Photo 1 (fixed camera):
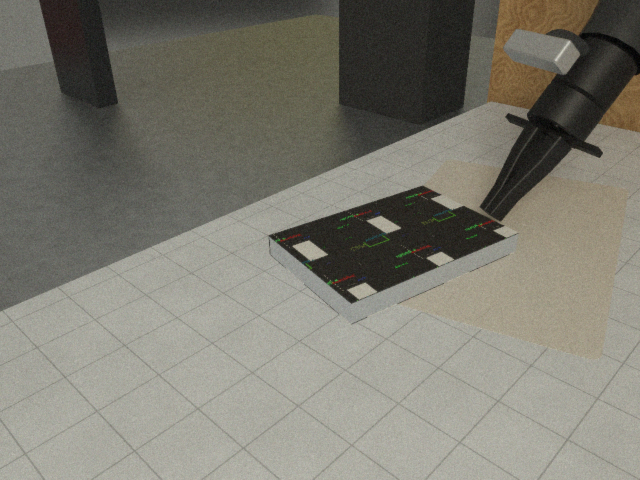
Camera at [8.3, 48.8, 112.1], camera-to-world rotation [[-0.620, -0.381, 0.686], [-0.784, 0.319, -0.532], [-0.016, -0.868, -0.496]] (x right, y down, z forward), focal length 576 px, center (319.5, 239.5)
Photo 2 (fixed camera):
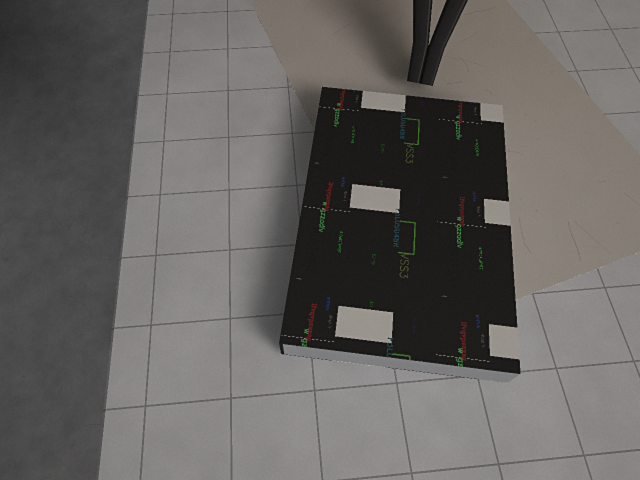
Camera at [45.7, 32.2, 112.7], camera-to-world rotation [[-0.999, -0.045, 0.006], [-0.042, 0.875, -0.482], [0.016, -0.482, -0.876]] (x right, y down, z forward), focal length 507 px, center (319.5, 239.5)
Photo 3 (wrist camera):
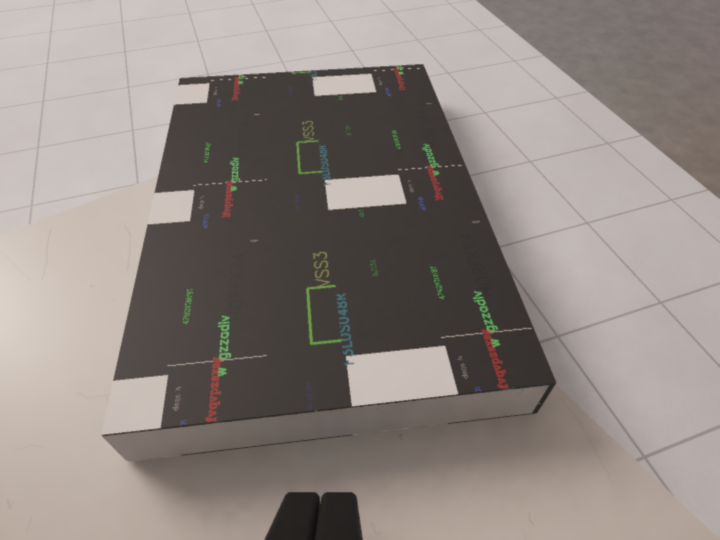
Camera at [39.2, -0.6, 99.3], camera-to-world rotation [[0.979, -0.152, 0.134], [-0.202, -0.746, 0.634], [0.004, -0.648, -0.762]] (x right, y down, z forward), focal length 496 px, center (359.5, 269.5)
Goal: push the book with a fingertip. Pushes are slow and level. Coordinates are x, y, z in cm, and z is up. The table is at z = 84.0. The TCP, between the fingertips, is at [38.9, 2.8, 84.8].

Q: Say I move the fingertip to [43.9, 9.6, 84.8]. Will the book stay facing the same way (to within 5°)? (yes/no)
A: no
